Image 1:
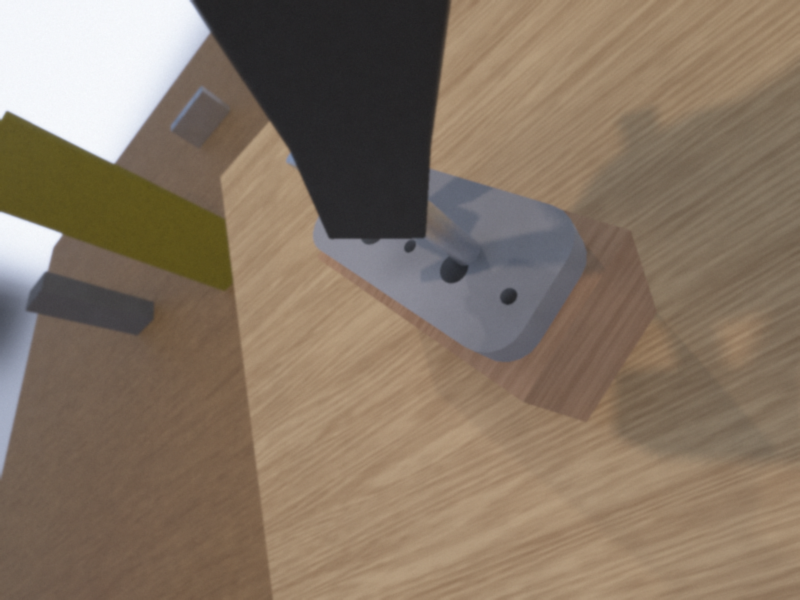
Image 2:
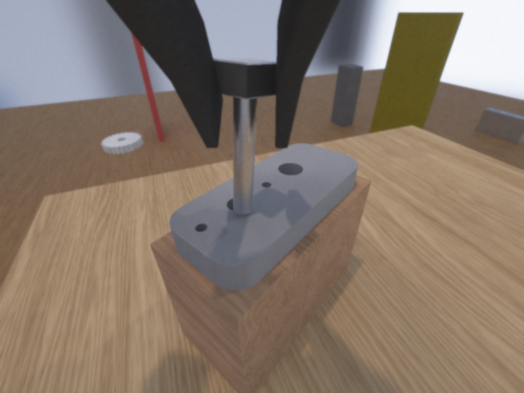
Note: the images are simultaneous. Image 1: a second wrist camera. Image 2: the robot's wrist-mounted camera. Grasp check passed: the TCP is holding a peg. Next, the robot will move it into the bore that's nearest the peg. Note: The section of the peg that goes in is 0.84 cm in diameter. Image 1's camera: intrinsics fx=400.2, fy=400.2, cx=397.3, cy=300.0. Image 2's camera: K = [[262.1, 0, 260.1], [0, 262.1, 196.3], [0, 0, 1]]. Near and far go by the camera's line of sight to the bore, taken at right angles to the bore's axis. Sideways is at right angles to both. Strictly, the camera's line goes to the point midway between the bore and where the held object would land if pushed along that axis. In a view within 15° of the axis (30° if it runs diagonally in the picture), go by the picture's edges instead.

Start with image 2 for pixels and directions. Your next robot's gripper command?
Swing the peg's tail end 4 degrees to the left and 4 degrees toward the viewer, pivoting on its tip. Shift the peg 2 mm to the left and 6 mm away from the viewer. Then push it straight in.
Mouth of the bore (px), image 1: (453, 268)
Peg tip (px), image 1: (467, 252)
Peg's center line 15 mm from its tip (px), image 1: (438, 229)
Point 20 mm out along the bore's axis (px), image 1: (418, 241)
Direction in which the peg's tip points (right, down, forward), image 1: [0.65, 0.34, 0.68]
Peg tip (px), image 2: (242, 209)
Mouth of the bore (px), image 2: (237, 203)
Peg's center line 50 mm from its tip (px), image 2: (245, 84)
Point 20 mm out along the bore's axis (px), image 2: (234, 164)
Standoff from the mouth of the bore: 1 mm
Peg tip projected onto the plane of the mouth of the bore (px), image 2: (243, 211)
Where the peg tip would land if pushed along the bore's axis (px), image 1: (469, 254)
